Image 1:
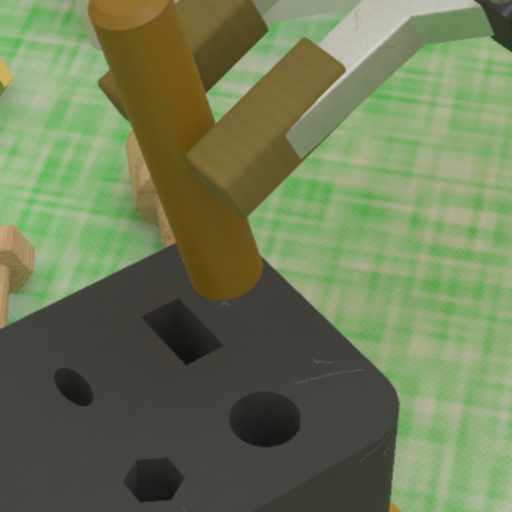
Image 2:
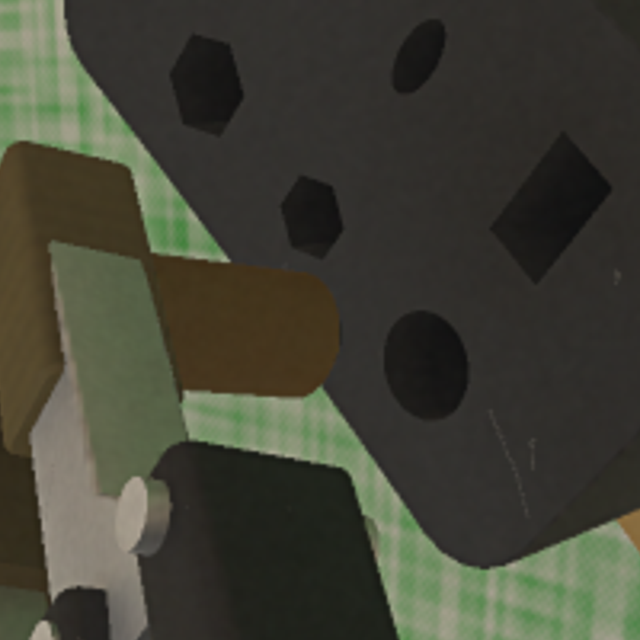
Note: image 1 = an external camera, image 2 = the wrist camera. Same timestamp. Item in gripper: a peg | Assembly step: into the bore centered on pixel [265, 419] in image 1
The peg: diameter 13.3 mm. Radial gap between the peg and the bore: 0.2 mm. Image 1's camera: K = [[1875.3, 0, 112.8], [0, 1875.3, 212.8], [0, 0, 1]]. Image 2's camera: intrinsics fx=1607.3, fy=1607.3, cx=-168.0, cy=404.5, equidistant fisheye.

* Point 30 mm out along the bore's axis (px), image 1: x=267, y=308
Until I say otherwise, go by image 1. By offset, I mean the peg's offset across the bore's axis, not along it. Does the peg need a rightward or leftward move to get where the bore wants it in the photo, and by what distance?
Rightward, 7.0 mm
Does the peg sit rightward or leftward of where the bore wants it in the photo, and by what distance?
Leftward, 7.0 mm
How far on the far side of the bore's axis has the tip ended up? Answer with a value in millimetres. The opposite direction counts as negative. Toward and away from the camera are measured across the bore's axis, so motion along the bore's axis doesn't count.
8.8
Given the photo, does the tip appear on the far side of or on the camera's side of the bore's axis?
Far side
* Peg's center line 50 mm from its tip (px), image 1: x=159, y=84
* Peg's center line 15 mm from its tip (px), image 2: x=197, y=325
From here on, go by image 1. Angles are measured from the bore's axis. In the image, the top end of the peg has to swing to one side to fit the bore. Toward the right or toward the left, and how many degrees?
Toward the right, 13°
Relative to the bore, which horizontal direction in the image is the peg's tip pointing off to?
Right
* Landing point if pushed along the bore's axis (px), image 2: x=472, y=302
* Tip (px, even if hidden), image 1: x=228, y=276
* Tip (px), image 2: x=309, y=336
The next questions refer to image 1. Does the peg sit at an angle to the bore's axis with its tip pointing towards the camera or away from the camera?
Away
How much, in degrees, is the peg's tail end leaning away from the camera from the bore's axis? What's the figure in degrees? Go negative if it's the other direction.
-5
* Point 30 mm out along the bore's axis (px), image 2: x=255, y=407
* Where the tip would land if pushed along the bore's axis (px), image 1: x=228, y=383
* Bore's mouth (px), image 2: x=425, y=366
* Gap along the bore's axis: 29.0 mm
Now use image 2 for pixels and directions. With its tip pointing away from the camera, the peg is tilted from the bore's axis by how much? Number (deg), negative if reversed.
-4
